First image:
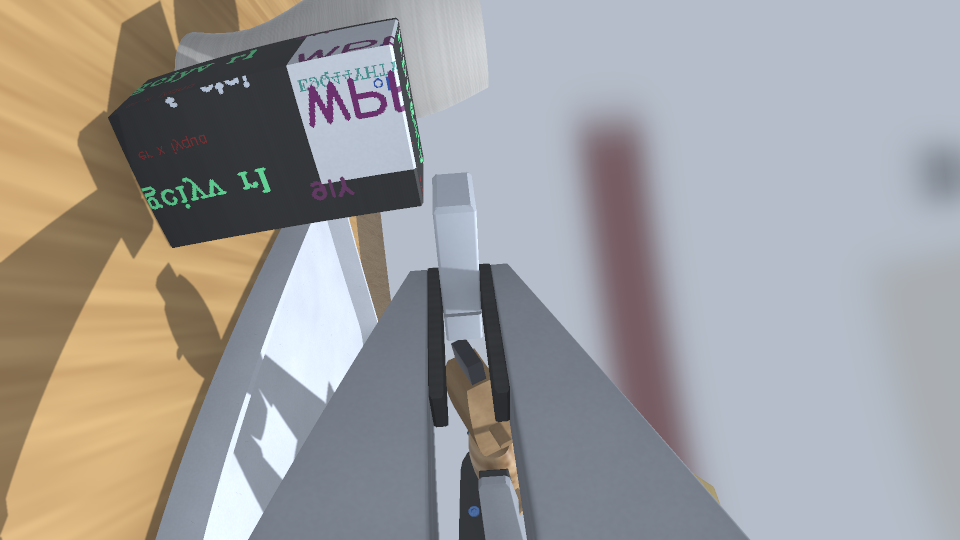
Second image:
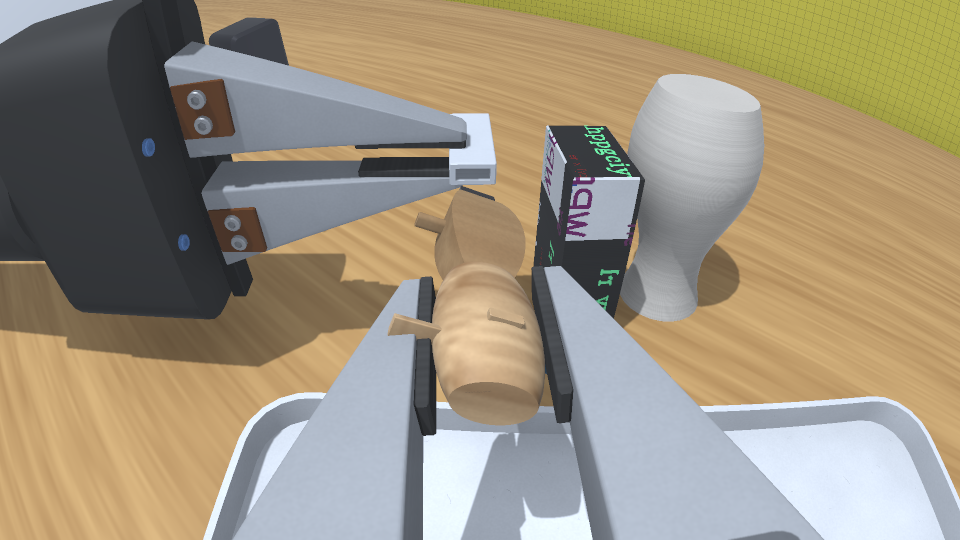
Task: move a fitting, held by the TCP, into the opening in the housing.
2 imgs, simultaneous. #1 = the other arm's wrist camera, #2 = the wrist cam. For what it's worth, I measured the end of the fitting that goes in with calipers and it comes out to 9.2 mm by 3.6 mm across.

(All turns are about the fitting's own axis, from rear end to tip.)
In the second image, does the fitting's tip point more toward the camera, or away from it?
away
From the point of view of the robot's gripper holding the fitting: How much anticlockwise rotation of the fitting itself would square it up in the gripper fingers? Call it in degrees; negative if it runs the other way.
27
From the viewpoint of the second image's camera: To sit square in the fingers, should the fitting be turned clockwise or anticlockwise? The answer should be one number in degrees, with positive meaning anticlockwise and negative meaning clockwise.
27
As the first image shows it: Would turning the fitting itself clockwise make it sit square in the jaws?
yes
